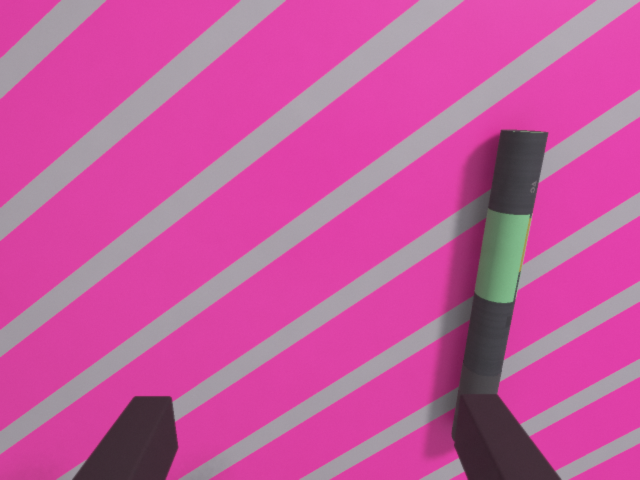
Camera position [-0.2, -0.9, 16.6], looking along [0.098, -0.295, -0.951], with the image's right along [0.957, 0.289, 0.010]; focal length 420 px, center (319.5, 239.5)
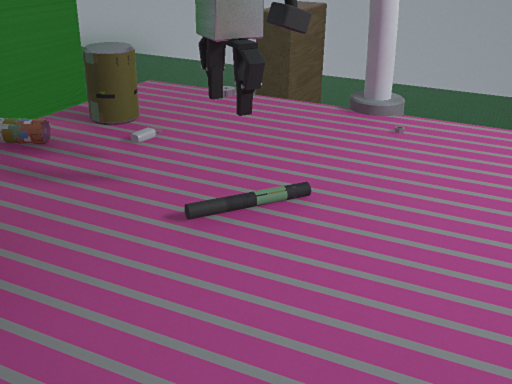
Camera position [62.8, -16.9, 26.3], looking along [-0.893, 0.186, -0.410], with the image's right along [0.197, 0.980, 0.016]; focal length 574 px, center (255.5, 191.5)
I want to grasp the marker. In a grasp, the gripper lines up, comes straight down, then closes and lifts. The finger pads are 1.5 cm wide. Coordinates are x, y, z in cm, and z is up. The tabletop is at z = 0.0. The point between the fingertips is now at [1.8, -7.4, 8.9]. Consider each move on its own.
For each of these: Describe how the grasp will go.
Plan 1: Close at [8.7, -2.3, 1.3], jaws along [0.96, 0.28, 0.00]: It slips out of the fingers as they lift.
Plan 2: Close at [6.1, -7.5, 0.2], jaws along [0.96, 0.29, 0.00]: A finger hits the marker on the way in.
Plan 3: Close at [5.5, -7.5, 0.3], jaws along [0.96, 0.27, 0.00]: A finger hits the marker on the way in.
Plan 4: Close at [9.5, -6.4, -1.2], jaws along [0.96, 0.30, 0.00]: A finger hits the table on the way in.
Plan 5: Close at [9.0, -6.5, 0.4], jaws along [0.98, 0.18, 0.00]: It's held firmly, and lifts cleanly.
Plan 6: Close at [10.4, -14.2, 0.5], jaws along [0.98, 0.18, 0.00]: The fingers miss it, and close on air.
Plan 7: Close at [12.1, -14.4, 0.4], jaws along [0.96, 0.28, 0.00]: The fingers miss it, and close on air.
